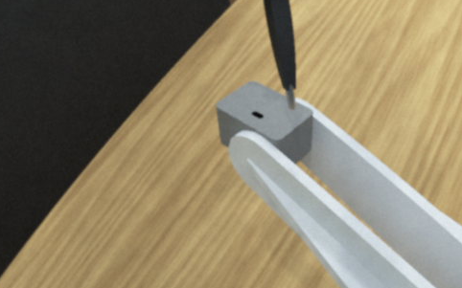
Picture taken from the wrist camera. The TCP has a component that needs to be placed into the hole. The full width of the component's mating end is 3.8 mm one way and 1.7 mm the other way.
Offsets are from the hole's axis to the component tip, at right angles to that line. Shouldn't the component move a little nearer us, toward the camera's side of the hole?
No

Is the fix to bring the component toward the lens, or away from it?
Away from the lens, 12 mm.

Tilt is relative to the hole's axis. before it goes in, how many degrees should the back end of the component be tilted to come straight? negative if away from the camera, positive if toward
+21°

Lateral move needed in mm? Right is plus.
-10 mm

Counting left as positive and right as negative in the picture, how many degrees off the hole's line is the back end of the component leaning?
7°

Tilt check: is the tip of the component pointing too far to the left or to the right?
right
